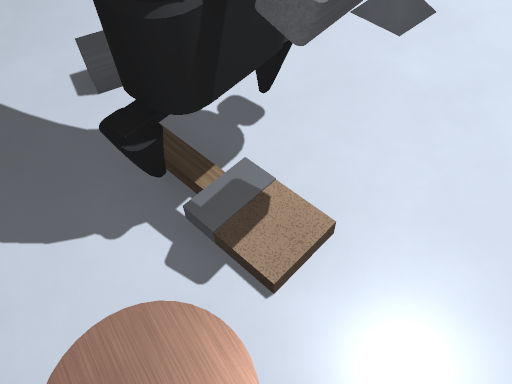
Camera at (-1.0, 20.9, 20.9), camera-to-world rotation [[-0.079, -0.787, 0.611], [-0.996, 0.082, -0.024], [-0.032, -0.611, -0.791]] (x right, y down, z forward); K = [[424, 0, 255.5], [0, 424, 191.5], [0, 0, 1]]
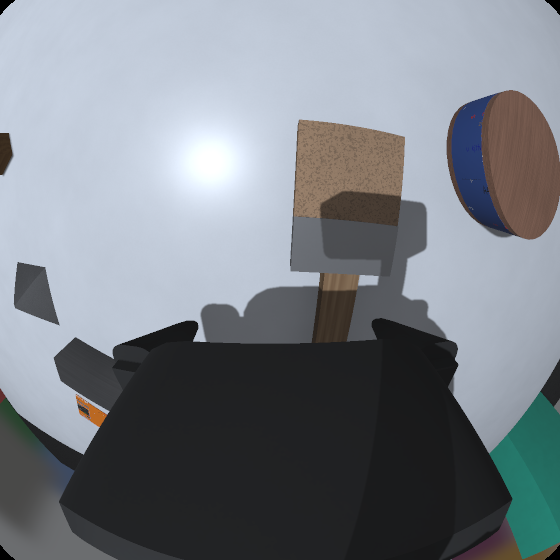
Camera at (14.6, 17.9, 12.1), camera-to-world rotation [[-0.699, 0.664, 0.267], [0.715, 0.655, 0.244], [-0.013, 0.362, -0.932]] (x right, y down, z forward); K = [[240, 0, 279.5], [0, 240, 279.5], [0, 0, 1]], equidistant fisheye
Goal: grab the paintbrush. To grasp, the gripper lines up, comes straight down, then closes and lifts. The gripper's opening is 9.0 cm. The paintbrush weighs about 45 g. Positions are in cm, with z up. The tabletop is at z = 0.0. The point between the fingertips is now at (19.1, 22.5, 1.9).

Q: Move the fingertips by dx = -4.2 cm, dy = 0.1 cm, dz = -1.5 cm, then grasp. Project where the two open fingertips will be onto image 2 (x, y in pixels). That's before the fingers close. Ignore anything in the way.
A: (256, 262) and (418, 261)

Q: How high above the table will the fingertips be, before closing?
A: 0.5 cm

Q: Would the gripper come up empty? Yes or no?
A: No

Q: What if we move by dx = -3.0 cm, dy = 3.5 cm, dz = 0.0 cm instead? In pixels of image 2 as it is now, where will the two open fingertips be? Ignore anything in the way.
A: (286, 332) and (439, 323)
